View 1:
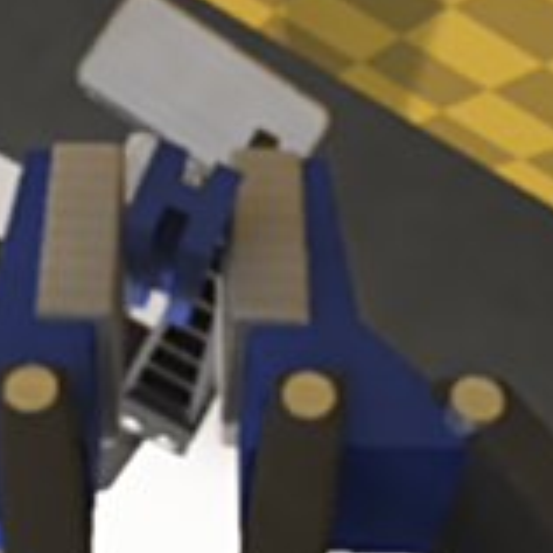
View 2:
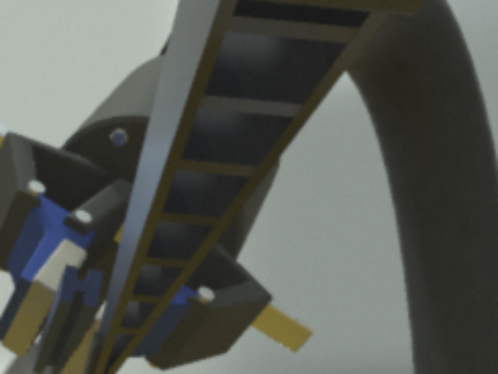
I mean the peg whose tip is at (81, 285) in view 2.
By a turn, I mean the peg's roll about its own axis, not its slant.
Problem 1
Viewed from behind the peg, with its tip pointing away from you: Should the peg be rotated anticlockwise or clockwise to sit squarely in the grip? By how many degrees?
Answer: 22° anticlockwise
